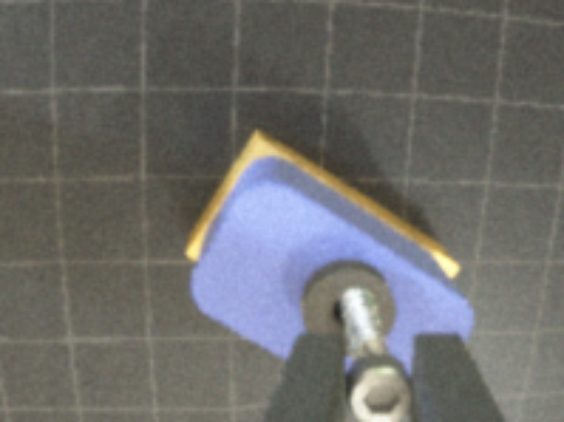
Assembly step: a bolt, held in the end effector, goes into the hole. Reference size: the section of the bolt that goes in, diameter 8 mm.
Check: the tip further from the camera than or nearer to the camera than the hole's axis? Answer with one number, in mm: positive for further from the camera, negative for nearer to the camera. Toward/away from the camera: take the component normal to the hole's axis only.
-13

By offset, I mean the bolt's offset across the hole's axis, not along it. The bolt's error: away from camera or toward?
Toward the camera.
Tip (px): (357, 301)
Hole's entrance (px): (349, 314)
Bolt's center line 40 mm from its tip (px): (375, 376)
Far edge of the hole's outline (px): (354, 329)
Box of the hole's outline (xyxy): [333, 299, 366, 329]
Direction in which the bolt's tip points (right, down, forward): [-0.09, -0.34, 0.94]
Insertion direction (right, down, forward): [-0.12, -0.35, 0.93]
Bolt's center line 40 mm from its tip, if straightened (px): (381, 377)
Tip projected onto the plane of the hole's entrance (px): (346, 269)
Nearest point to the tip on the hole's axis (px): (360, 352)
